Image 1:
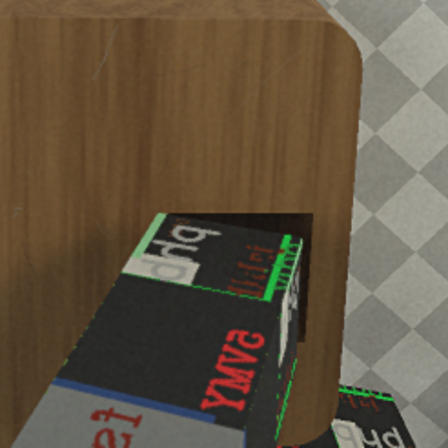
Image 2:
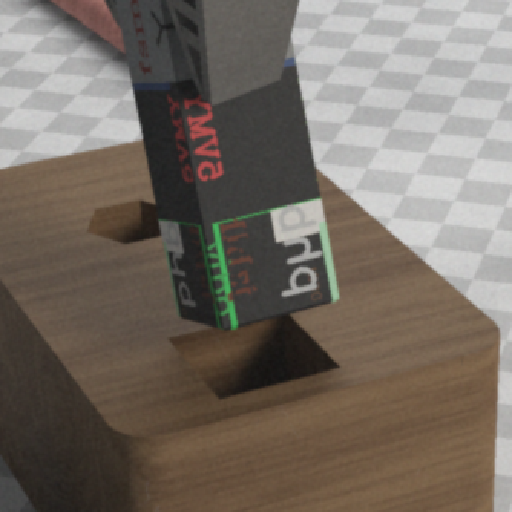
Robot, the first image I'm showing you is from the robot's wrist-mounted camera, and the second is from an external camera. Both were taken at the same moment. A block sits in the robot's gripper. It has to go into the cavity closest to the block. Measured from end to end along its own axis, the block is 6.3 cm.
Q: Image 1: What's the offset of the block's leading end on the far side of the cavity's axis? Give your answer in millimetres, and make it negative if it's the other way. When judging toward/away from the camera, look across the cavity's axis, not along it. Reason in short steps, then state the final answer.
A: Image 1: leading end at [227, 288], cavity at [237, 278]
Image 2: leading end at [257, 310], cavity at [253, 352]
Let g be the gap along the axis, d the offset away from image 1's camera, and s the offset to the right in image 1
s ≈ -1.6 mm
In image 1 it looks 0.7 mm out along the axis: 0.53 g + 0.85 d + 0.01 s = 0.7
In image 2 it looks 5.9 mm out along the axis: 0.86 g - 0.33 d - 0.39 s = 5.9
Solving: g = 5.2 mm, d = -2.4 mm
=> -2.4
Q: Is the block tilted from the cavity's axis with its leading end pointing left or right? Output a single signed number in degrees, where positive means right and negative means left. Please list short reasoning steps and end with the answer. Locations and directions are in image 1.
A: Leading end at [227, 288]
20 mm back along its center line: [184, 391]
If it were straight, that would be at [256, 397]
The difference has a component of 67.7 px left
At about 9.74 px/mm, that's 67.7 / 9.74 = 7.0 mm
Its rear end leans asin(7.0 / 20) = 20° that way, so its leading end points right
=> 20
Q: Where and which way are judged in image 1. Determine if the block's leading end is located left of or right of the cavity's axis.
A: Left
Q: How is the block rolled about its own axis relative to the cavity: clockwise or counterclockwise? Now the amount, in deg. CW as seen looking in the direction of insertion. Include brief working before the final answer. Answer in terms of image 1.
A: Across its leading end, its midline runs from [162, 275] to [295, 301]
Matched to the cavity, that would run from [162, 274] to [295, 302]
So it's rolled about 1° counterclockwise
=> Counterclockwise, 1 degree
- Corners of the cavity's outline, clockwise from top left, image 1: [168, 212], [313, 213], [304, 342], [164, 342]
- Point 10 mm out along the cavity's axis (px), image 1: [251, 325]
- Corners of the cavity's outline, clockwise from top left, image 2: [167, 338], [284, 309], [341, 367], [219, 399]
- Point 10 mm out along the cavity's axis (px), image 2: [251, 290]
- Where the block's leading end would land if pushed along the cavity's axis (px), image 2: [258, 342]
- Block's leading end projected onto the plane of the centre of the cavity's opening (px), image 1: [221, 265]
